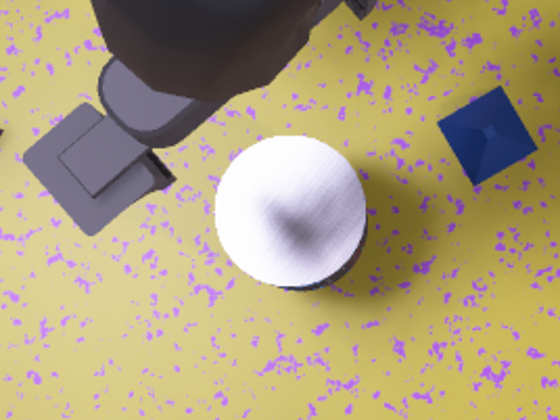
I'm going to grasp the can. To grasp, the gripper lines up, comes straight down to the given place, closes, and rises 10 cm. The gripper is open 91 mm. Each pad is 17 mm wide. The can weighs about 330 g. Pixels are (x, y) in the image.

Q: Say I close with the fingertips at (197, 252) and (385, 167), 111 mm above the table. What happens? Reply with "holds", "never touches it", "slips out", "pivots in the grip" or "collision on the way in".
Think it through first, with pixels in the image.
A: Way in: clear.
The fingers overlap it by 11 mm from their tips.
Width at the pads: 65 mm
Once gripped, the pads press on it head-on.
Weight: about 330 g
Center of mass: (296, 218), 1 mm horizontally from the middle of where it's gripped
The pads can hold that.
Answer: holds
